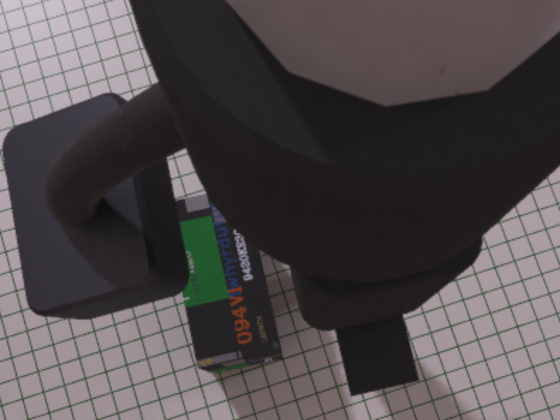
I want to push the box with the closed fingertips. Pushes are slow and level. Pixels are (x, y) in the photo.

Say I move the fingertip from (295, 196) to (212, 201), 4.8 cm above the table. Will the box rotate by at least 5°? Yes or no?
Yes
